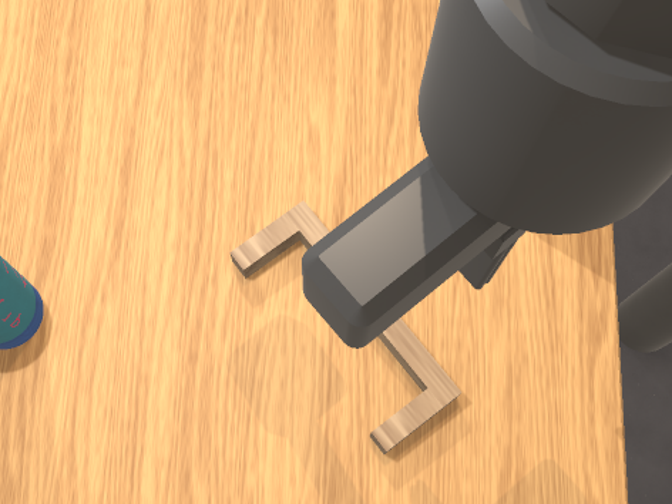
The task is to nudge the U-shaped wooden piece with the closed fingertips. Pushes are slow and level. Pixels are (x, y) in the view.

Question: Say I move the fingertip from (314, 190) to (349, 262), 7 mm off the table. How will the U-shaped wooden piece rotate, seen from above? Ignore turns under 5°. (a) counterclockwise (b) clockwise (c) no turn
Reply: c
